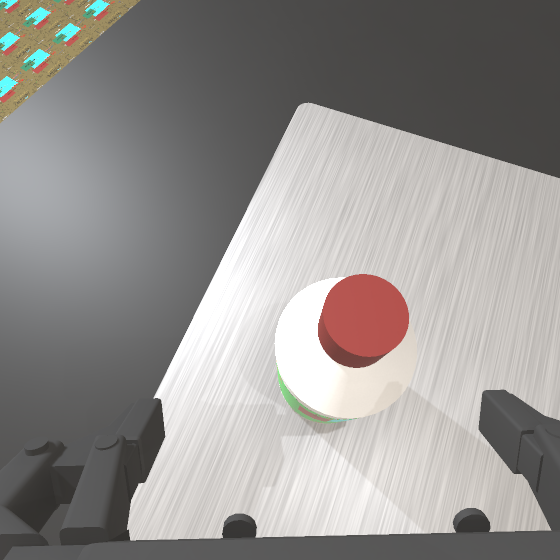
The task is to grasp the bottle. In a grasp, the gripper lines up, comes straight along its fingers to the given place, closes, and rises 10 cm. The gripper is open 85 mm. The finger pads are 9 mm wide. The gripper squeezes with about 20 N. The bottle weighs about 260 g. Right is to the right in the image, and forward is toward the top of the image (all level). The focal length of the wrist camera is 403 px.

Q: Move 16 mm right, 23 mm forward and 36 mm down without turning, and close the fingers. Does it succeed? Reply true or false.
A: true
